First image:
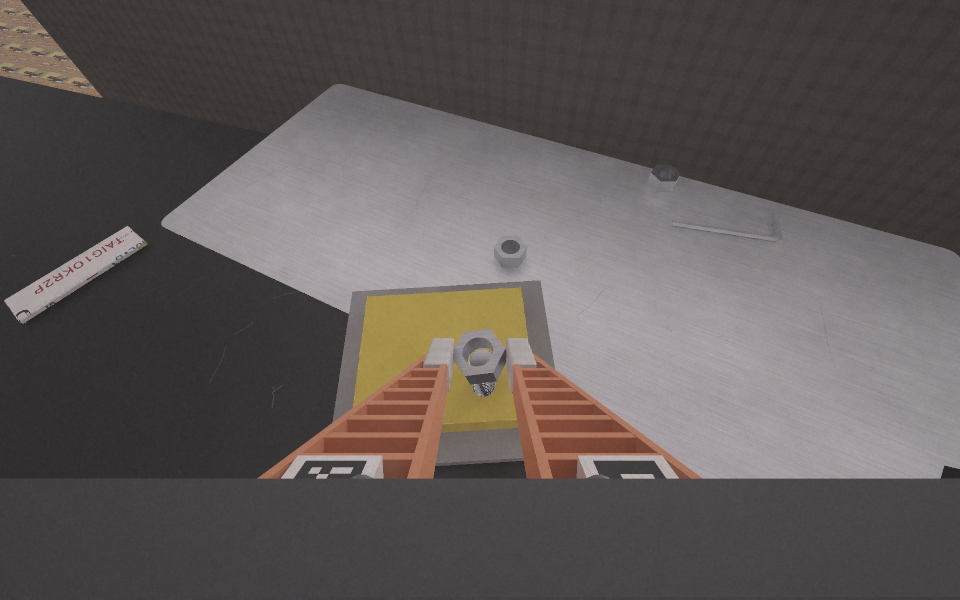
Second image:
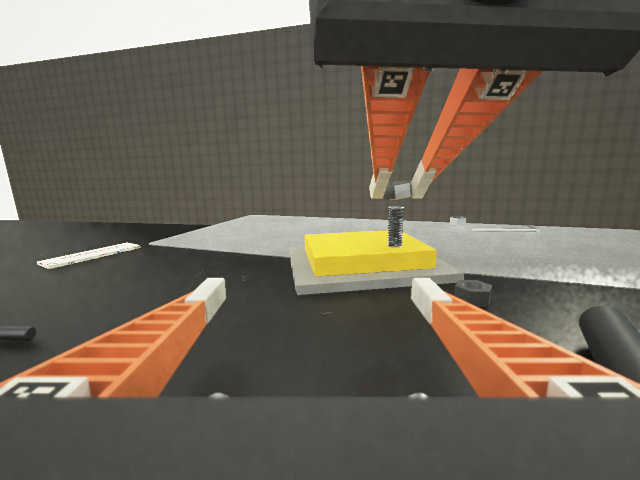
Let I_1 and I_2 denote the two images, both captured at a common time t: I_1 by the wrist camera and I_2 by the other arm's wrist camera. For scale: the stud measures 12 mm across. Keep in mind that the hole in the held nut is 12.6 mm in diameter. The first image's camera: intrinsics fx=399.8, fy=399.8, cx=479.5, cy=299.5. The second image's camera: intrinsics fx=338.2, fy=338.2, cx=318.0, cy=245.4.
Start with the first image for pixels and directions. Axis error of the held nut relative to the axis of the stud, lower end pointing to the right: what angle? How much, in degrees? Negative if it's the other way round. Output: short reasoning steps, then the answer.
Lower end at (482, 361)
10 mm back along its center line: (477, 351)
If it were straight, that would be at (481, 350)
The difference has a component of 3.7 px to the left
At about 2.5 px/mm, that's 3.7 / 2.5 = 1.5 mm
Its tail end leans asin(1.5 / 10) = 9° that way, so its lower end points to the right
=> +9
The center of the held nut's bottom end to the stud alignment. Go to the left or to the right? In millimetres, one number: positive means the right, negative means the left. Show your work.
Lower end at (482, 361), stud at (481, 360)
Gap along the axis ≈ 7.9 mm
Pushed straight on, it lands at (482, 369)
Its miss has a component of 0.3 px to the right
Scale that way ≈ 2.27 px/mm
Offset = 0.3 / 2.27 = 0.1 mm
=> -0.1
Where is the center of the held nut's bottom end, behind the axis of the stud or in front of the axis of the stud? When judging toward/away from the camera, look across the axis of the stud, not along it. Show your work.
The first image: lower end at (482, 361), stud at (481, 360)
The second image: lower end at (398, 196), stud at (396, 206)
Let g be the gap along the axis, d the offset away from the first image's camera, and s the offset to the right in the first image
s ≈ 0.1 mm
In the first image it looks -0.3 mm out along the axis: 0.42 g + 0.91 d = -0.3
In the second image it looks 7.3 mm out along the axis: 0.99 g + 0.13 d + 0.05 s = 7.3
Solving: g = 7.9 mm, d = -4.0 mm
=> In front
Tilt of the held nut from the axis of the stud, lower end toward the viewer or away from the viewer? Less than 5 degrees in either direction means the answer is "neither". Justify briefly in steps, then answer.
Lower end at (482, 361)
10 mm back along its center line: (477, 351)
If it were straight, that would be at (481, 350)
The difference has a component of 0.5 px toward the viewer
At about 2.27 px/mm, that's 0.5 / 2.27 = 0.2 mm
Its tail end leans asin(0.2 / 10) = 1° that way, so its lower end points away from the viewer
=> neither
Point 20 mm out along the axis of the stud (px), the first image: (480, 339)
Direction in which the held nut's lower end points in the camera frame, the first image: [0.18, 0.51, 0.84]
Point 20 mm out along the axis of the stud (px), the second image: (396, 180)
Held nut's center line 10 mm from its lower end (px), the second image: (396, 183)
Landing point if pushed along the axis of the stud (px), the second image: (398, 207)
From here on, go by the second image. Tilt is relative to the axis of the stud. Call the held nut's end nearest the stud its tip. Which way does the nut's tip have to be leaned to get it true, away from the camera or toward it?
Toward
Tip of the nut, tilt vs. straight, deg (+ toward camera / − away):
-4°
